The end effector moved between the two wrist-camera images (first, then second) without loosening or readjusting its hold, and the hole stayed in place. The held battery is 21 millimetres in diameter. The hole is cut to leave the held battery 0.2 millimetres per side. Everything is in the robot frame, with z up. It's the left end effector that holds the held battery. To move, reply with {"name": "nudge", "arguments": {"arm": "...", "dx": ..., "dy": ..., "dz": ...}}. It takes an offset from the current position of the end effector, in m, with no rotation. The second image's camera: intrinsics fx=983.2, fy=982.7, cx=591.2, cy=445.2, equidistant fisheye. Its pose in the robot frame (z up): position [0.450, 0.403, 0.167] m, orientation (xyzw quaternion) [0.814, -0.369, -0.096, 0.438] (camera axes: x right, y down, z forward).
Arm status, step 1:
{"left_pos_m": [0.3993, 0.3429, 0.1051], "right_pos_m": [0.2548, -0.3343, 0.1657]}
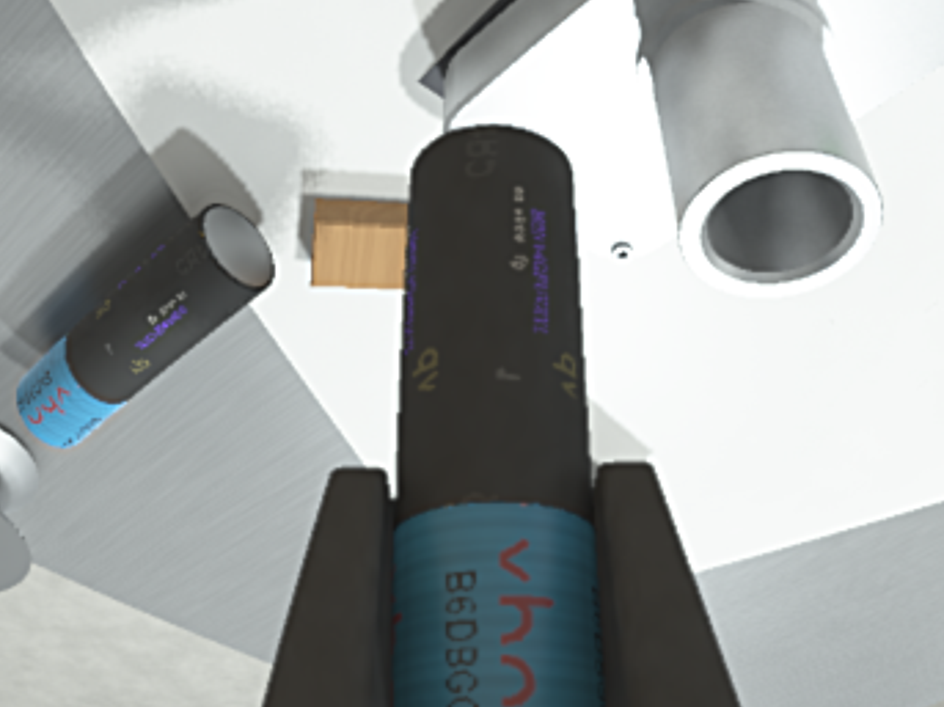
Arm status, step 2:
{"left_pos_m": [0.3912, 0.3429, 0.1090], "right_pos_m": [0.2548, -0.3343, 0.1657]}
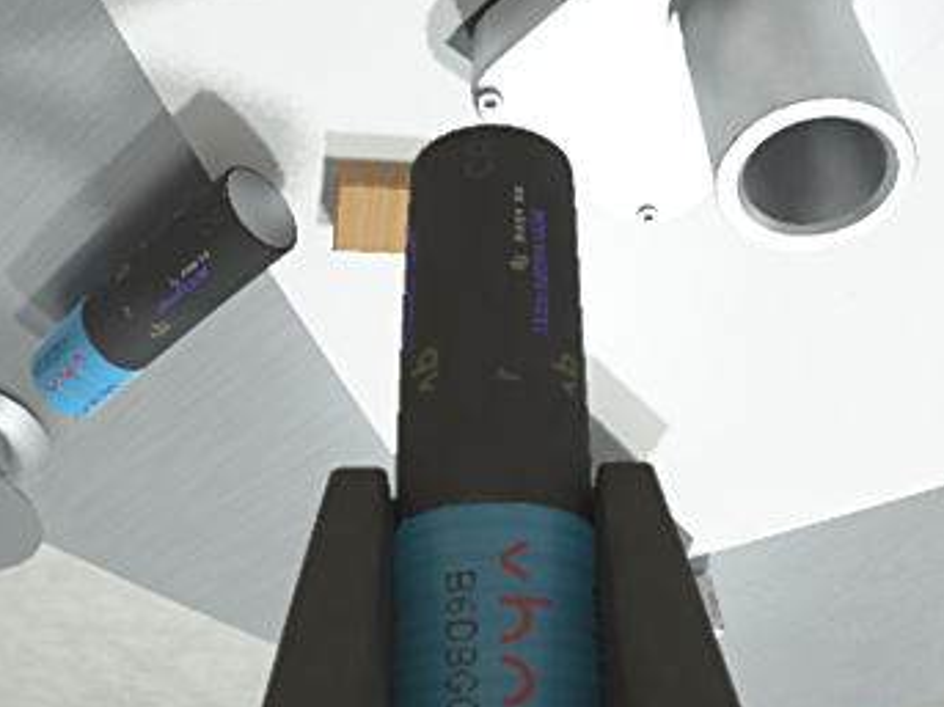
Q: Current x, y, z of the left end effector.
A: [0.3912, 0.3429, 0.1090]

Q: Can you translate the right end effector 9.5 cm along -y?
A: {"name": "nudge", "arguments": {"arm": "right", "dx": 0.0000, "dy": -0.0950, "dz": 0.0000}}
